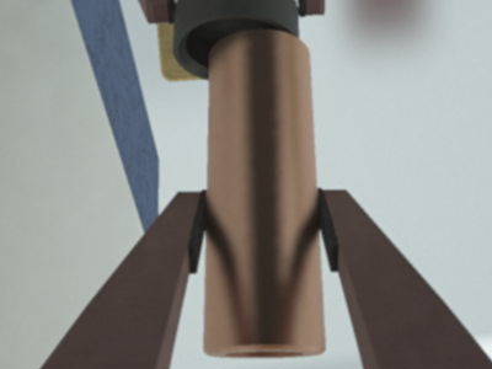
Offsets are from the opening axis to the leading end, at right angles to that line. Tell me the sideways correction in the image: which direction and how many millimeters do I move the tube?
Left, 6.6 mm
